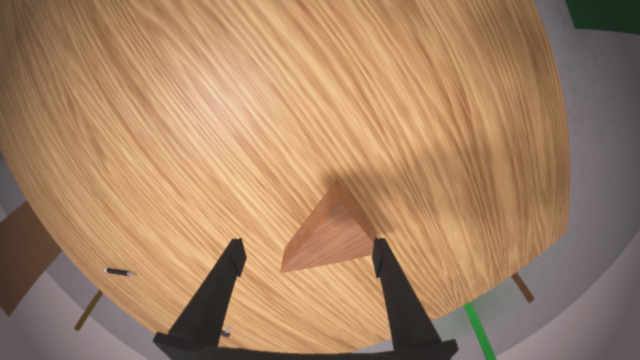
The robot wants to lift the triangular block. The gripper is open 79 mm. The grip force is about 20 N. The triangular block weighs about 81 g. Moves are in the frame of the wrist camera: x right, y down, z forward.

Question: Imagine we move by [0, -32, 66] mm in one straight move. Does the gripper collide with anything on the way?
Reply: No.
